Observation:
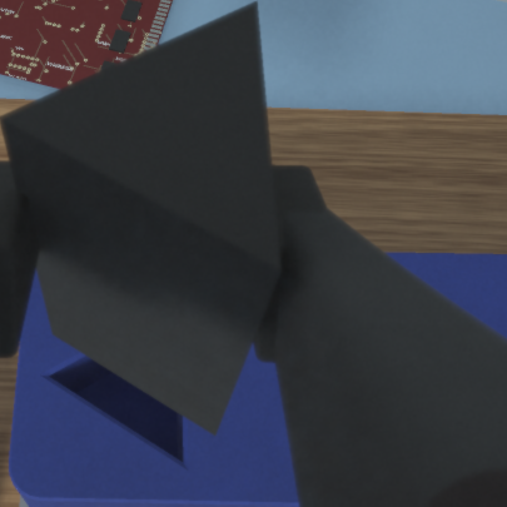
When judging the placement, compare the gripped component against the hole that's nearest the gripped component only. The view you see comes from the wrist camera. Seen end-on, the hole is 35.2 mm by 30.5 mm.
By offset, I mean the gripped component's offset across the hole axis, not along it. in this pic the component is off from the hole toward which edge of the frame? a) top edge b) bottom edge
b
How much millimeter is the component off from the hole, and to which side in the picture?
3.8 mm to the right
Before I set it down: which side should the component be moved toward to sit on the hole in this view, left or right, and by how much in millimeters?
Left, 3.8 millimeters
